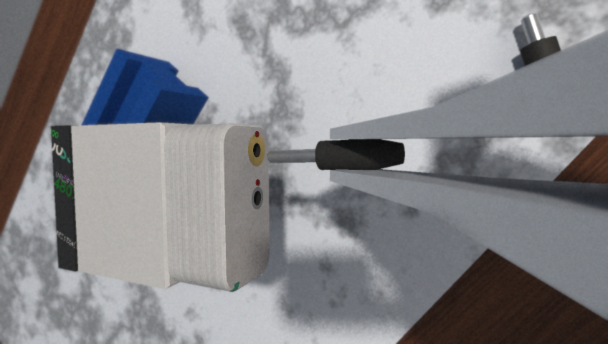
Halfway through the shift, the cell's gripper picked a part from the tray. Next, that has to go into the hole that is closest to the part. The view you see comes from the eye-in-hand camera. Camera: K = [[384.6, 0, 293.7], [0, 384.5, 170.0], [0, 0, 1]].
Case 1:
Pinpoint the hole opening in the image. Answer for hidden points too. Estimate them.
(256, 150)

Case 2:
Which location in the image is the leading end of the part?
(269, 156)

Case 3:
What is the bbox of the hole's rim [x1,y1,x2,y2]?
[253, 143, 260, 157]

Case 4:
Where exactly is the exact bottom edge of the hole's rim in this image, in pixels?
(256, 157)

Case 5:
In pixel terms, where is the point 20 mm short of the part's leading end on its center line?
(327, 155)

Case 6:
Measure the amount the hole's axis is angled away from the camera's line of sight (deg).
59.0

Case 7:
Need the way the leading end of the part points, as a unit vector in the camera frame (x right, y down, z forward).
[-0.87, 0.00, 0.49]

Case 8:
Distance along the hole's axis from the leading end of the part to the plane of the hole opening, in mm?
4.2 mm

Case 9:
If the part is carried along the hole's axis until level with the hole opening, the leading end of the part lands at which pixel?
(258, 156)

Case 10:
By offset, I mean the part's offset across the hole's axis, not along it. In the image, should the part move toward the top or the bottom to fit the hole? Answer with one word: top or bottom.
top

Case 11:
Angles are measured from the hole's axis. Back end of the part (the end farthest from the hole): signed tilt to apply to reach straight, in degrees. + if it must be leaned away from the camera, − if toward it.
3.8°

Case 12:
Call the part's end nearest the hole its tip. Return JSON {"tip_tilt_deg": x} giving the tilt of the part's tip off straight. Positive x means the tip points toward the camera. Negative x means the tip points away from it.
{"tip_tilt_deg": -3.8}

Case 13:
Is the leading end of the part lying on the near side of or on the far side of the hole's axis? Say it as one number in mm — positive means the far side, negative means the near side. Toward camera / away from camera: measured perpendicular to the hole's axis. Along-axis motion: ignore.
0.9
